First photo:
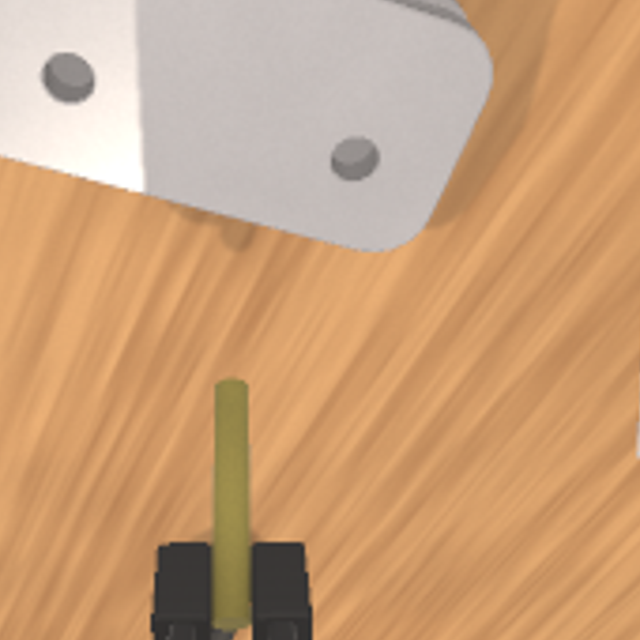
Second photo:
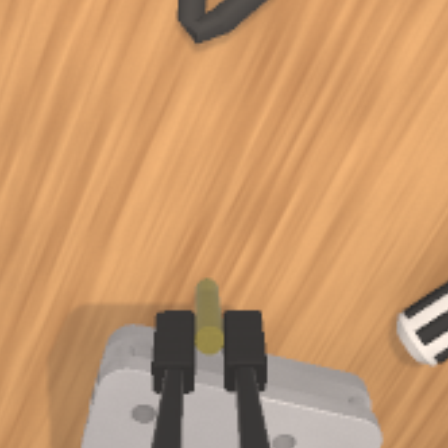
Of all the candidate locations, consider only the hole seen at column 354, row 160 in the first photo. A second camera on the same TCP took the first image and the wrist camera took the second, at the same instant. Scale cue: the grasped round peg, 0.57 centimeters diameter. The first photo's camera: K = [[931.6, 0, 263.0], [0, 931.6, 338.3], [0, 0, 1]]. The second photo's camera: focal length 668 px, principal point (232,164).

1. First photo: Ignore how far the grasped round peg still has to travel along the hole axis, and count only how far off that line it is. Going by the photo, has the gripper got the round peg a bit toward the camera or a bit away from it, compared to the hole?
A bit away from the camera, 38.2 mm.
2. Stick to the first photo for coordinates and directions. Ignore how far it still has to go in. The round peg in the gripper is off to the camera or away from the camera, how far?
Away from the camera, 38.2 mm.
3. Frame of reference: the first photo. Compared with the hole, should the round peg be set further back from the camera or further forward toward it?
Further forward
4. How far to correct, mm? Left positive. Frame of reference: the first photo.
-22.2 mm
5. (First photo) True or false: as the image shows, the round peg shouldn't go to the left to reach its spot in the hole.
True
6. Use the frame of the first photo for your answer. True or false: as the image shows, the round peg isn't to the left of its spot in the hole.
False
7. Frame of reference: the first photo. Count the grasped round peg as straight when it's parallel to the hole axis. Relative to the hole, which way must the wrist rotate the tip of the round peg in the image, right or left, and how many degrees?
Left, 3 degrees
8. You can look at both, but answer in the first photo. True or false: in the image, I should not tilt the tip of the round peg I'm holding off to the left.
False
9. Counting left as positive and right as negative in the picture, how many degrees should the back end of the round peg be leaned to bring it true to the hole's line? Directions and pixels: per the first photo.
-3°
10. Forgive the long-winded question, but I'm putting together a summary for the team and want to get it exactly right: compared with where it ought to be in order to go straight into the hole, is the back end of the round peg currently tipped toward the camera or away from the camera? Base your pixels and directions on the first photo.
Away
